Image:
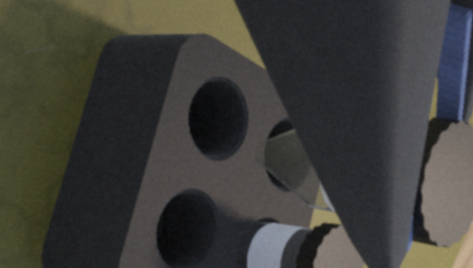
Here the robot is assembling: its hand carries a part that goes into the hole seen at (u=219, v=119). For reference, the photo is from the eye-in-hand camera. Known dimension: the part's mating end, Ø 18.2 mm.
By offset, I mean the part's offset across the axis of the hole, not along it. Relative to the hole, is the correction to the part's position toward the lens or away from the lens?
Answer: Away from the lens

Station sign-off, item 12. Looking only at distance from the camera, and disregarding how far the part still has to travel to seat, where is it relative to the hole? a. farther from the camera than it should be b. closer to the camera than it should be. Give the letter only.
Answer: b

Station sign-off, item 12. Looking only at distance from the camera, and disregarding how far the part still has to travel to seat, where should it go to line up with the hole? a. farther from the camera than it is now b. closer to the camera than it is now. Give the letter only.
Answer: a

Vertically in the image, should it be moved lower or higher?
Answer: Higher

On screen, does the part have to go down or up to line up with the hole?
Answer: Up

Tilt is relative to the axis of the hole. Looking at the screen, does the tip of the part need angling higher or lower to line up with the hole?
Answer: Lower
